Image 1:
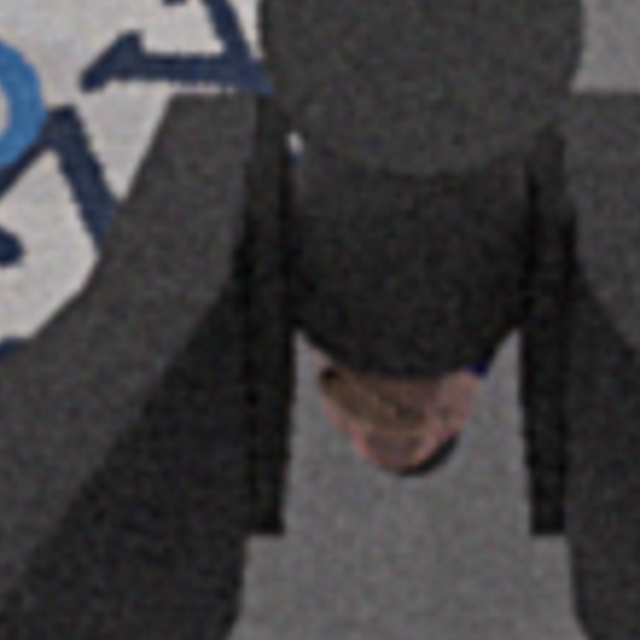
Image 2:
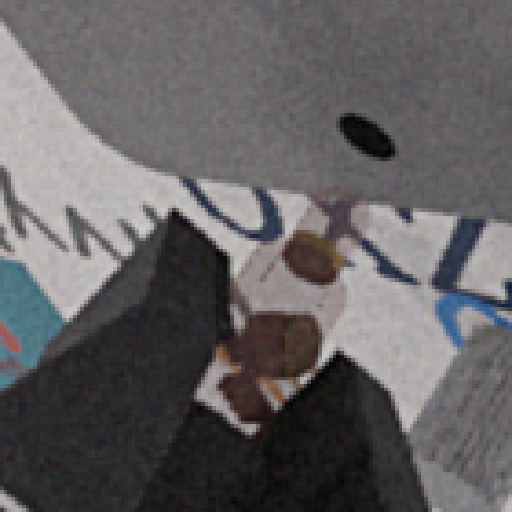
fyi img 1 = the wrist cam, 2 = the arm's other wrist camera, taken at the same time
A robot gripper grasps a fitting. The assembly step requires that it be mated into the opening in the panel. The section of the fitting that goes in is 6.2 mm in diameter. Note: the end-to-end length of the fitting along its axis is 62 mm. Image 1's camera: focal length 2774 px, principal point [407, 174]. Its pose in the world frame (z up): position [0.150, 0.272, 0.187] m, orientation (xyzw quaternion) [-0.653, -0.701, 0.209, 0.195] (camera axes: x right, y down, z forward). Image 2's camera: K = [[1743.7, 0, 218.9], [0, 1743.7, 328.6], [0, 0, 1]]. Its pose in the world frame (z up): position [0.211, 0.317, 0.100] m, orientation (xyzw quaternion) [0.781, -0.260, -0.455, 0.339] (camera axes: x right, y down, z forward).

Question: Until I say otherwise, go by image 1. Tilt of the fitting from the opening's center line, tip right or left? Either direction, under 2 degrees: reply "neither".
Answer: neither
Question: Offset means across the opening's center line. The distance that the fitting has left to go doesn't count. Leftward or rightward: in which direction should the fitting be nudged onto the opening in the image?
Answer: Rightward
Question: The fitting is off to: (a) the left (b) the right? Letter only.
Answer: a
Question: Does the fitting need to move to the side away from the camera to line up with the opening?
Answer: Yes
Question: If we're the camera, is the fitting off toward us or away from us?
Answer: toward us
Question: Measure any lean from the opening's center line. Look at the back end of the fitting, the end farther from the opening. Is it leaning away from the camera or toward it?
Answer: Toward it
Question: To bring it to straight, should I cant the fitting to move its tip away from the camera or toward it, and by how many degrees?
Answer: Tip toward the camera, 10.2°
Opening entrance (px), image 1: [409, 432]
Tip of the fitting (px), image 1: [394, 425]
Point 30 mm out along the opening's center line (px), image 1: [409, 207]
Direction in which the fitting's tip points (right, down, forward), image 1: [-0.02, 0.39, 0.92]
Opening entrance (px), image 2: [366, 137]
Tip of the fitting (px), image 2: [345, 208]
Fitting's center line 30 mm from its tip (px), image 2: [203, 428]
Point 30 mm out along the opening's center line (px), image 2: [215, 356]
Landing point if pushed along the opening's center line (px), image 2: [397, 131]
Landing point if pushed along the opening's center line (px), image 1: [394, 496]
